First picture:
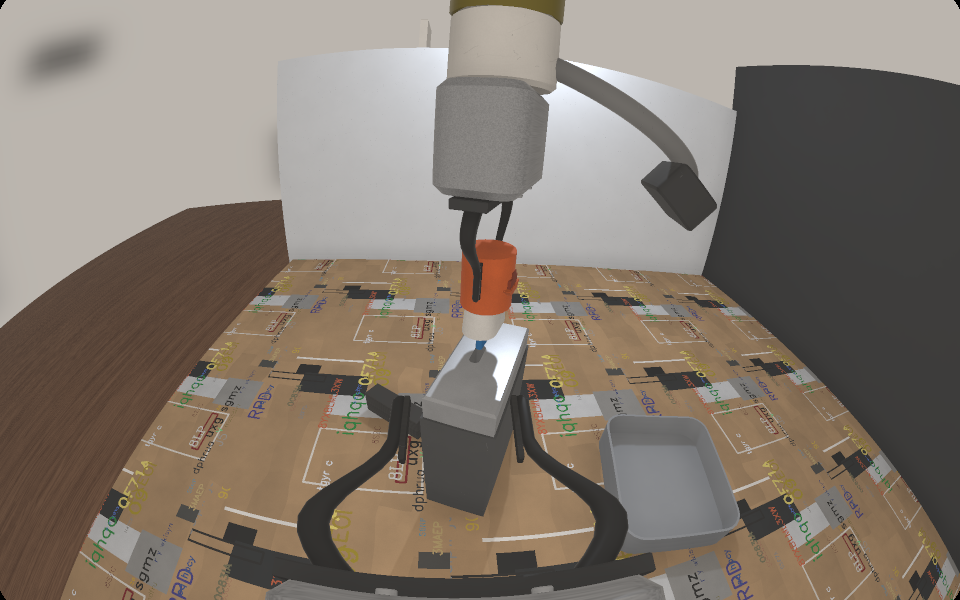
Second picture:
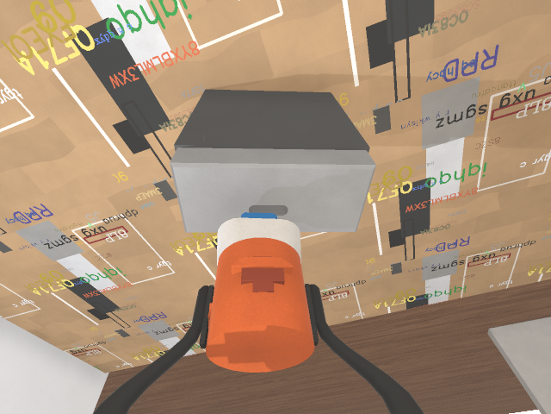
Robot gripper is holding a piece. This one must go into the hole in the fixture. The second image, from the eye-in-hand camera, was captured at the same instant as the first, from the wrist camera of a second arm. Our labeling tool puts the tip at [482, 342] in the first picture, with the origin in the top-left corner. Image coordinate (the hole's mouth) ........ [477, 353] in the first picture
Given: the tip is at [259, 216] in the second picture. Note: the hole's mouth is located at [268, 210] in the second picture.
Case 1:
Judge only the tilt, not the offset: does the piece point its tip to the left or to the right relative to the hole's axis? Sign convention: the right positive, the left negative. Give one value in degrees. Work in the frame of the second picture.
-1
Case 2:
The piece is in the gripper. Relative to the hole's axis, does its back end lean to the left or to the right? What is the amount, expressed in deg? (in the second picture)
1° right
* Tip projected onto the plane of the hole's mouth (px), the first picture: [481, 350]
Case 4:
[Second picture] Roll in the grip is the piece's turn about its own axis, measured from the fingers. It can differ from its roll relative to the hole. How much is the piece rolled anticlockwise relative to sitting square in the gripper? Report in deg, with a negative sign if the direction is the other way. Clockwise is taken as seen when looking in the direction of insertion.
-3
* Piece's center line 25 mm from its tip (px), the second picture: [259, 247]
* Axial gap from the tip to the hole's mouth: 7 mm
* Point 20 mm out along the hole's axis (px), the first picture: [479, 332]
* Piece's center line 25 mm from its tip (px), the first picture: [484, 315]
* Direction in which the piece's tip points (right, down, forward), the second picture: [-0.06, -0.62, 0.79]
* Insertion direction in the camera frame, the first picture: [-0.06, 0.88, 0.47]
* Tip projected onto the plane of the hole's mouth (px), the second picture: [259, 208]
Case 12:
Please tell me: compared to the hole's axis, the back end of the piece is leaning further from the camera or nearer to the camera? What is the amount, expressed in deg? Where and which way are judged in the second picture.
0°
